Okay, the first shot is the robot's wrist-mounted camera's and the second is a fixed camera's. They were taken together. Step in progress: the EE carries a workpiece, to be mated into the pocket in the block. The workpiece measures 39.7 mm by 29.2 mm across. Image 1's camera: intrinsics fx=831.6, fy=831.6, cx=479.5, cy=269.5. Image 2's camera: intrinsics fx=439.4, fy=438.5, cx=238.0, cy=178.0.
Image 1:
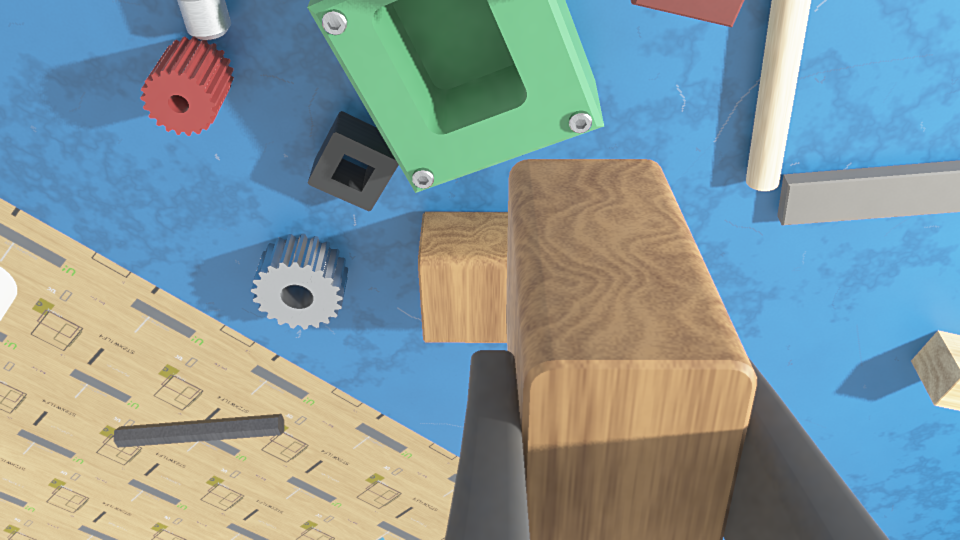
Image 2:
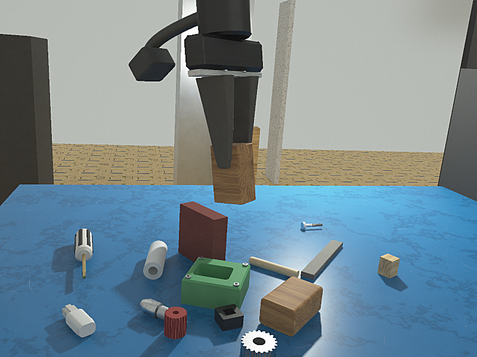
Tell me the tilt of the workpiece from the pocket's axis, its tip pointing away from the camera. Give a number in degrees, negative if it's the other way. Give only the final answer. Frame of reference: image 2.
-6
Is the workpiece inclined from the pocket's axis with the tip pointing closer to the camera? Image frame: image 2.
yes
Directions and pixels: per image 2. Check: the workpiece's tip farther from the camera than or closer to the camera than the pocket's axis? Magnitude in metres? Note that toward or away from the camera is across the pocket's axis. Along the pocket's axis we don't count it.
farther, 0.0214 m
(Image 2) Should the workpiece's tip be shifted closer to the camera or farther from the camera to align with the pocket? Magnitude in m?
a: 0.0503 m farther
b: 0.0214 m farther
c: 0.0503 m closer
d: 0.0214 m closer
d
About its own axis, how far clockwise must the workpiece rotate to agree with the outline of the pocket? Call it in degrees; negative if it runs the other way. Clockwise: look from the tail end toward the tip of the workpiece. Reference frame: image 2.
-23
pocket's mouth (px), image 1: (451, 59)
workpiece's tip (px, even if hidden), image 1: (580, 249)
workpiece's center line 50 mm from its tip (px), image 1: (615, 415)
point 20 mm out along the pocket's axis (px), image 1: (448, 96)
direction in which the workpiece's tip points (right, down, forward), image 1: [0.00, -0.51, 0.86]
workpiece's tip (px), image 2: (235, 201)
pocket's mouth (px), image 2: (213, 271)
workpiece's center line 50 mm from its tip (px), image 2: (232, 156)
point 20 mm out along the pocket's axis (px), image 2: (214, 254)
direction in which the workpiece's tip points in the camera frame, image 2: [0.06, 0.99, 0.15]
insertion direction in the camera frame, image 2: [-0.07, 0.96, 0.26]
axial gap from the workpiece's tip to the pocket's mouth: 0.0763 m
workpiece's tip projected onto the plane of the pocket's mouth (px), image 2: (230, 263)
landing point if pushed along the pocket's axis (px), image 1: (557, 70)
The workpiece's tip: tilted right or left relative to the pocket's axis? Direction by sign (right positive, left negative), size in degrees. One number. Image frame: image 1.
-1
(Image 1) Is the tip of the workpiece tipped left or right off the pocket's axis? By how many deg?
left, 1°
